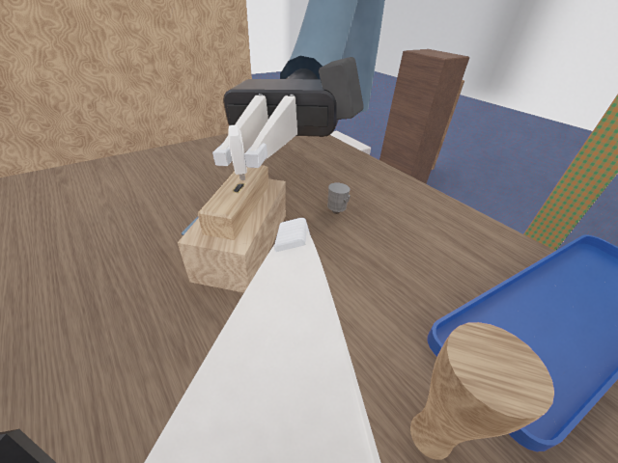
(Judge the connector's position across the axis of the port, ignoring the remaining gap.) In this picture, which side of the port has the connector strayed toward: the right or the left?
It has strayed toward the right.

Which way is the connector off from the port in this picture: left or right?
right

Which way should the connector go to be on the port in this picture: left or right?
left

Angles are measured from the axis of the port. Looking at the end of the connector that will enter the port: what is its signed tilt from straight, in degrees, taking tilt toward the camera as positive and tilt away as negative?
-10°

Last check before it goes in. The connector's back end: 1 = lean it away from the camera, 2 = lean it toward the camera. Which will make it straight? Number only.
1

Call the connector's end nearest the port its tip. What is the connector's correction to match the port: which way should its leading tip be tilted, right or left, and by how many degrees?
Left, 4 degrees

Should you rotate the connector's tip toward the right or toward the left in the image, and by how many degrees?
Toward the left, 4°

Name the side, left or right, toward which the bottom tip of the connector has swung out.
right

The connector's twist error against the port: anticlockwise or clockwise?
The twist error is anticlockwise.

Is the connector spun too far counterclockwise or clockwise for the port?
Counterclockwise

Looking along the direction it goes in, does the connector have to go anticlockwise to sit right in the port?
No
